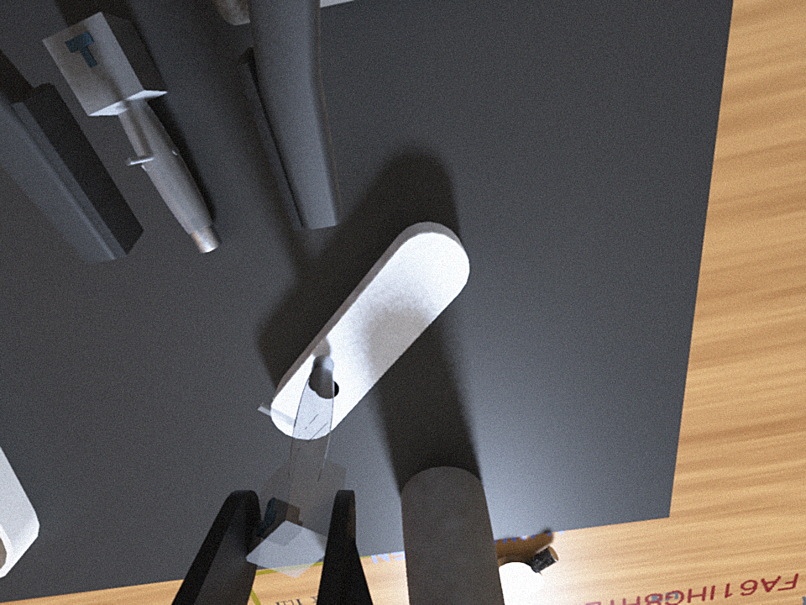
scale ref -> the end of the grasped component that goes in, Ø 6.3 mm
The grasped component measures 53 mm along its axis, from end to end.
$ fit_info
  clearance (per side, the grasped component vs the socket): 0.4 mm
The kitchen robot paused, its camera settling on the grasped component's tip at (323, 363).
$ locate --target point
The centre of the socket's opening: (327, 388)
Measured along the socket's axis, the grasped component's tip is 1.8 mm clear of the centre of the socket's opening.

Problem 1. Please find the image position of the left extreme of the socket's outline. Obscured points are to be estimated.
(315, 386)
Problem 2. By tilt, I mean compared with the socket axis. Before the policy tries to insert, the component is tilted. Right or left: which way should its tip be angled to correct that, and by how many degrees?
Right, 3 degrees
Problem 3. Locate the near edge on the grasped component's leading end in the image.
(325, 355)
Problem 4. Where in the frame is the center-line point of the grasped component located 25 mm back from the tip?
(311, 431)
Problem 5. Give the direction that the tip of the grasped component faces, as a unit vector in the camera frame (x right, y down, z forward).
[-0.03, -0.51, 0.86]
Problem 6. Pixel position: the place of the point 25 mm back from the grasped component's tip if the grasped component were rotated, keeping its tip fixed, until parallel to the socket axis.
(308, 422)
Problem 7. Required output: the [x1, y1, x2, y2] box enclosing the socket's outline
[314, 378, 339, 398]
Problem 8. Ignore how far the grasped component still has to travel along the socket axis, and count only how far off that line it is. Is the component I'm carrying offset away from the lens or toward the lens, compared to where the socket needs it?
It's offset toward the lens.
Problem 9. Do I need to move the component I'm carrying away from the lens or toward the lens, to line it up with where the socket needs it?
I need to move it away from the lens.
